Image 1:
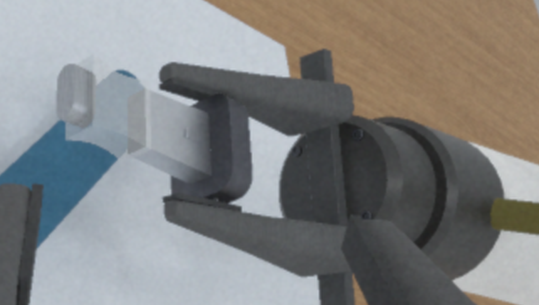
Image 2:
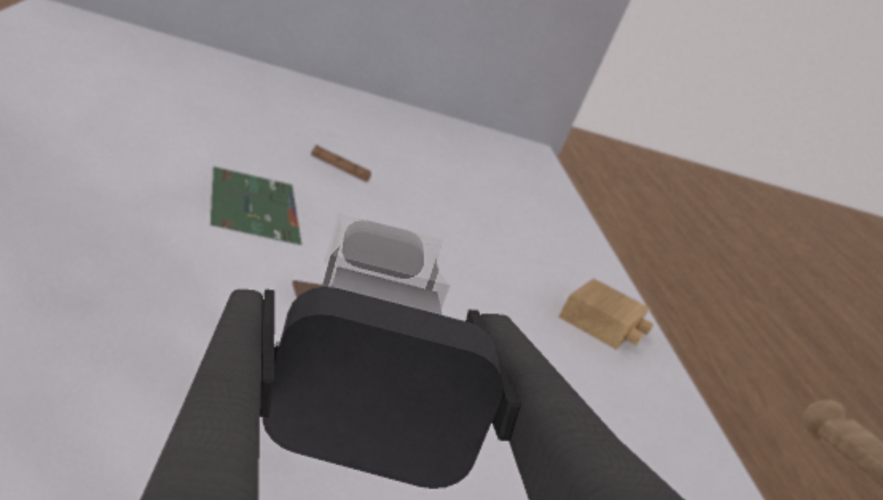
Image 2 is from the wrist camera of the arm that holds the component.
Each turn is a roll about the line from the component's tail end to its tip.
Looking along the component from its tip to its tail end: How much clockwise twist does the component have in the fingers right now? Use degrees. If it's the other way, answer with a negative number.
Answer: -6
